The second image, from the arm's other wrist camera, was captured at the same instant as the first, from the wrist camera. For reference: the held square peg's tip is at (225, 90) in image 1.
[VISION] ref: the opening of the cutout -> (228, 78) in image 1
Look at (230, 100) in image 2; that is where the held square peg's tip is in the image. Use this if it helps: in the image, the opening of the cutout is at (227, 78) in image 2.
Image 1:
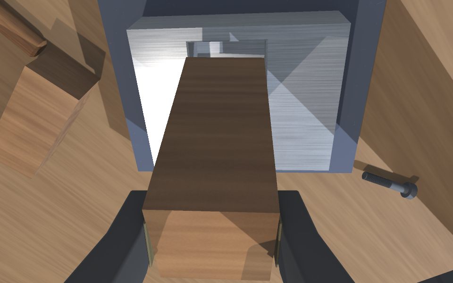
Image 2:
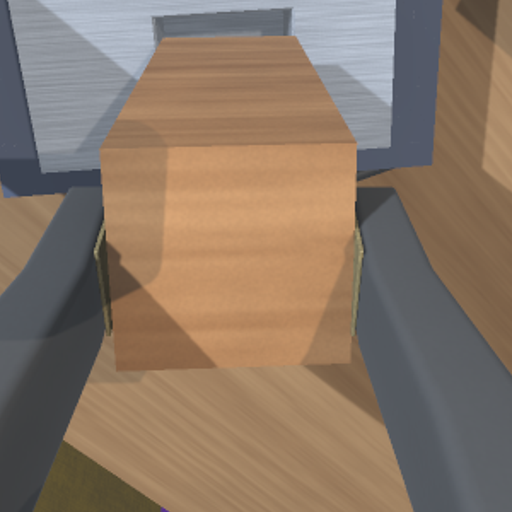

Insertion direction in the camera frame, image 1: [0.07, -0.54, 0.84]
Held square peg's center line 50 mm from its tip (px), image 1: (220, 149)

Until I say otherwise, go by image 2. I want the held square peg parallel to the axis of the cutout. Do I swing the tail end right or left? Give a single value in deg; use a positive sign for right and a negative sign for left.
+1

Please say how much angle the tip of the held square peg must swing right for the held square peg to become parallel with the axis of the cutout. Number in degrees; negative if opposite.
-1

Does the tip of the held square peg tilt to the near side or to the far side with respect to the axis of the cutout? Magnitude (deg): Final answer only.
Far side, 8 degrees

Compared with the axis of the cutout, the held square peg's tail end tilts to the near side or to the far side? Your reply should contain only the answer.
Near side
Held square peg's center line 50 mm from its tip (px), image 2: (231, 156)
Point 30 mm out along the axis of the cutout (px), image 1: (224, 100)
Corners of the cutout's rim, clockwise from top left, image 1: (187, 42), (266, 40), (264, 111), (195, 111)
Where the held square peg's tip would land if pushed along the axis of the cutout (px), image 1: (227, 78)
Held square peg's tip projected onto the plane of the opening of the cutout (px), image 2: (228, 79)
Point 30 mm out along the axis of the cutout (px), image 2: (230, 114)
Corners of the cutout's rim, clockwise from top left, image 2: (154, 19), (291, 10), (295, 133), (168, 142)
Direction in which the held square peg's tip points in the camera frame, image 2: [-0.04, -0.25, 0.97]
